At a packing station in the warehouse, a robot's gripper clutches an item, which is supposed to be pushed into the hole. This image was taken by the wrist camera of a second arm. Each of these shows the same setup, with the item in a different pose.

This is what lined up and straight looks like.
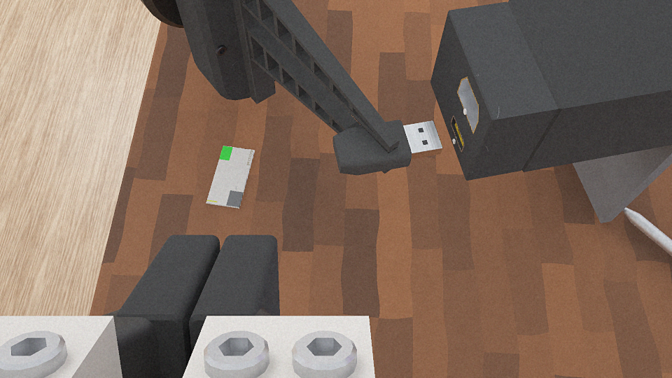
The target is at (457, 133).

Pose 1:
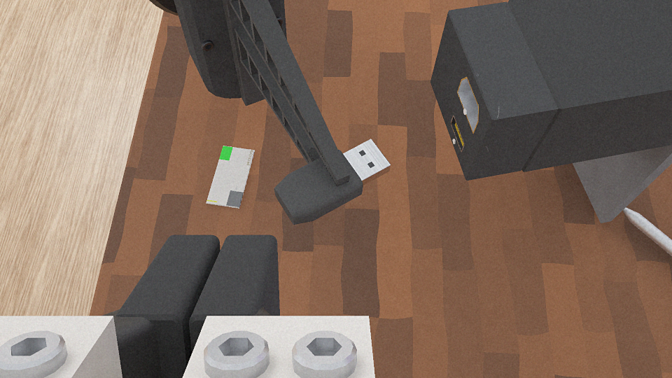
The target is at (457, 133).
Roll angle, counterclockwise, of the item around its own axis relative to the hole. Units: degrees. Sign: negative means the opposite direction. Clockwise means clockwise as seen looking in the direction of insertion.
0
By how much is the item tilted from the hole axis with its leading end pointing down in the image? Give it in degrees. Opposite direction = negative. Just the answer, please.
-17
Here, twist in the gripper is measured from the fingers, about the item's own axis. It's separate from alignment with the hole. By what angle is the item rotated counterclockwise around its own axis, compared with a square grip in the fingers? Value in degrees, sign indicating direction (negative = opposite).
0
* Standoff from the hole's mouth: 31.5 mm

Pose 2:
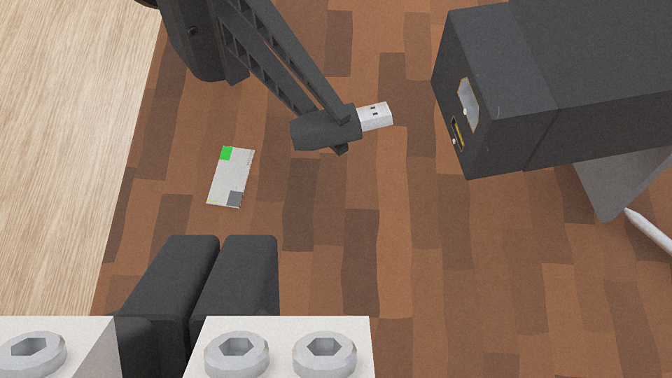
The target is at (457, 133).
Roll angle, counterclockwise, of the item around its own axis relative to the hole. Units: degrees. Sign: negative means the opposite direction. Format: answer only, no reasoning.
+31
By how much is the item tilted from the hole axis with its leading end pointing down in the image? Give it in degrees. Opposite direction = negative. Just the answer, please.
-4
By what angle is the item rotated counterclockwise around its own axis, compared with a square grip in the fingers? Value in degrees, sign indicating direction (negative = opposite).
+31
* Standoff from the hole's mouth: 21.8 mm

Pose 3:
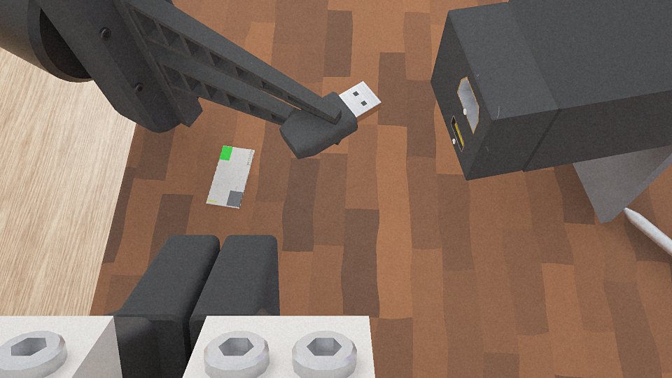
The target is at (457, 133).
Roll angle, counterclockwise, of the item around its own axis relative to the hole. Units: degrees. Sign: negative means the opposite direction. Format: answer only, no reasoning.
0
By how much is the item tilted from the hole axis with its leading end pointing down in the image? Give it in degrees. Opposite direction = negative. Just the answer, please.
-20
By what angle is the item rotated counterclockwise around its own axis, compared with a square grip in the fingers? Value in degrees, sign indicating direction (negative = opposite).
0
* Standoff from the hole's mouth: 25.9 mm

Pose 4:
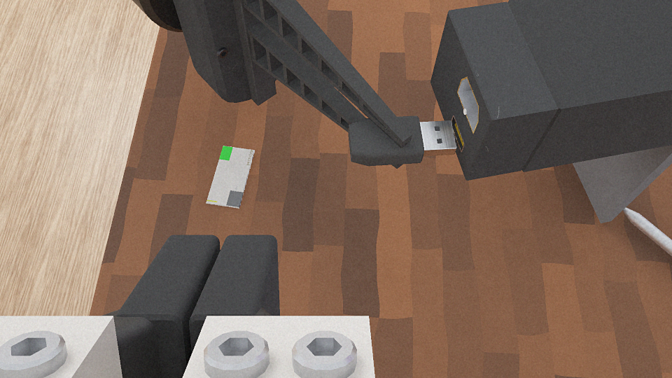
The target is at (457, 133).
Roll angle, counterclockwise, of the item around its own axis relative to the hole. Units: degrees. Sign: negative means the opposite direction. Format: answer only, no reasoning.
0
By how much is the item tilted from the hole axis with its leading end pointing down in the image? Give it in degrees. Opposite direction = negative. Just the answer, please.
+7
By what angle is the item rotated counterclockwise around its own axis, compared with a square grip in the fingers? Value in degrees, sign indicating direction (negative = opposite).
0
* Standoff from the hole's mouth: 2.5 mm
